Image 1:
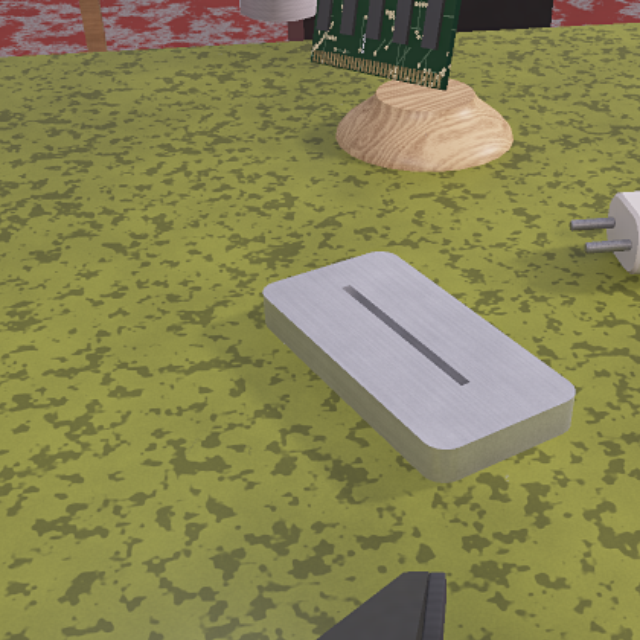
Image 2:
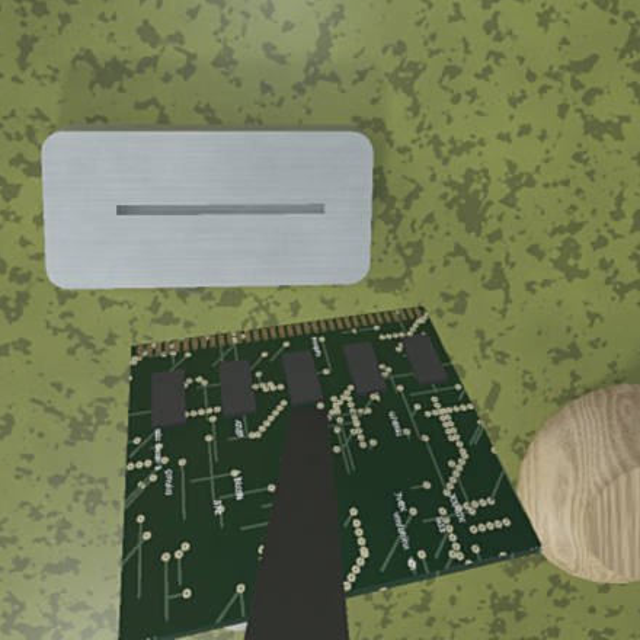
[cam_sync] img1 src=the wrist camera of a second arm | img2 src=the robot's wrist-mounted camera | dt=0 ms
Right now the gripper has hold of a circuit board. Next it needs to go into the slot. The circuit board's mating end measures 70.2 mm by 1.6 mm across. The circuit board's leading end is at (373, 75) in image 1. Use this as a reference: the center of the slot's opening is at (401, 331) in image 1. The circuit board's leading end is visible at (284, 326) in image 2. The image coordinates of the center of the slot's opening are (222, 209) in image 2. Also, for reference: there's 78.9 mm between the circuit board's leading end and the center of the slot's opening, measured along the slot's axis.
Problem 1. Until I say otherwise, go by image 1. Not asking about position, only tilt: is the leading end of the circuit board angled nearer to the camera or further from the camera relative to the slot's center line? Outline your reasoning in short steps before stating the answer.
If it were straight, the circuit board would be seen about 71° from end-on
It's seen about 88° from end-on
Its back end leans 88 - 71 = 17° further from the camera, so its leading end points nearer to the camera
Answer: nearer
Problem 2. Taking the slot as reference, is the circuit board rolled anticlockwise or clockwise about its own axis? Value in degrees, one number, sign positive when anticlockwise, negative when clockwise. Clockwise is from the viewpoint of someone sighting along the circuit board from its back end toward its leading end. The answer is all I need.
1
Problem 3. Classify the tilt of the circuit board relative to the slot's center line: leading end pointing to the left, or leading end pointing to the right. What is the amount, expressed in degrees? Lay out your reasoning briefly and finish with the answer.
Leading end at (373, 75)
10 mm back along its center line: (377, 39)
If it were straight, that would be at (372, 41)
The difference has a component of 4.8 px to the right
At about 3.37 px/mm, that's 4.8 / 3.37 = 1.4 mm
Its back end leans asin(1.4 / 10) = 8° that way, so its leading end points to the left
Answer: 8 deg left
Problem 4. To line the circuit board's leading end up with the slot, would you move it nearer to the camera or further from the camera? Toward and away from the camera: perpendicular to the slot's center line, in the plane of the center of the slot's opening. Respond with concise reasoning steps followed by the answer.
Image 1: leading end at (373, 75), slot at (401, 331)
Image 2: leading end at (284, 326), slot at (222, 209)
Let g be the gap along the axis, d the offset away from image 1's camera, and s the offset to the right in image 1
s ≈ -9.5 mm
In image 1 it looks 76.8 mm out along the axis: 0.84 g + 0.54 d + 0.01 s = 76.8
In image 2 it looks 21.2 mm across the axis (right is positive): 0.94 d - 0.33 s = 21.2
Solving: g = 79.2 mm, d = 19.2 mm
Answer: nearer
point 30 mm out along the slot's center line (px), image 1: (402, 251)
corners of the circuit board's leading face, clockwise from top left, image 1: (312, 62), (316, 63), (443, 90), (439, 89)
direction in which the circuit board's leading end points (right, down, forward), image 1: [-0.15, 0.91, 0.38]
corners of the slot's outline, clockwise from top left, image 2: (116, 205), (325, 203), (325, 213), (116, 215)
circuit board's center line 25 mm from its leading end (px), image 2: (304, 414)
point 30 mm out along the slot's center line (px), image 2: (214, 241)
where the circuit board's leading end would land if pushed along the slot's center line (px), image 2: (283, 216)
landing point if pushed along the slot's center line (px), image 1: (374, 302)
